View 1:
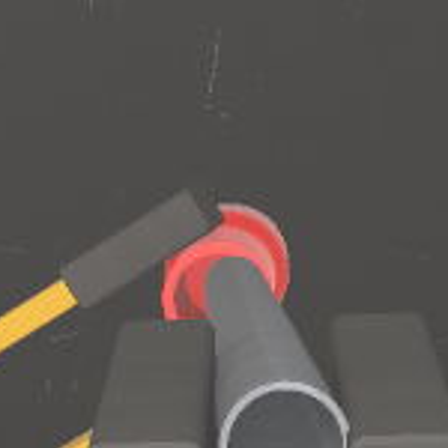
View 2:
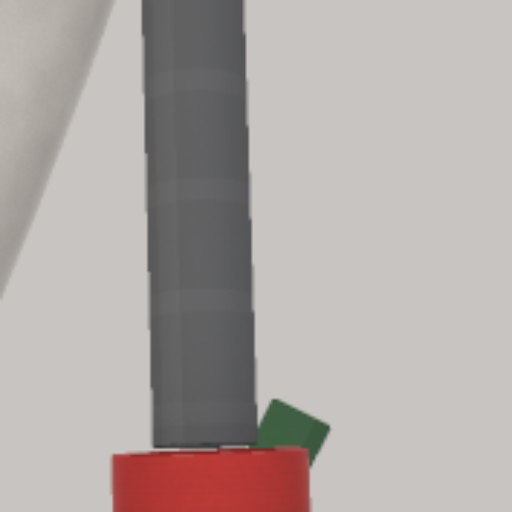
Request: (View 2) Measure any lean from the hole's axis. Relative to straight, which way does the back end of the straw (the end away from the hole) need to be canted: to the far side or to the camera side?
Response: Camera side
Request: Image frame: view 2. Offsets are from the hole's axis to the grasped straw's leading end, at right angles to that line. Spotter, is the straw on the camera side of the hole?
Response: No
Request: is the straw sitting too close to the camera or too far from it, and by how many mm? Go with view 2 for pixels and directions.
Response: too far from the camera, 3.6 mm
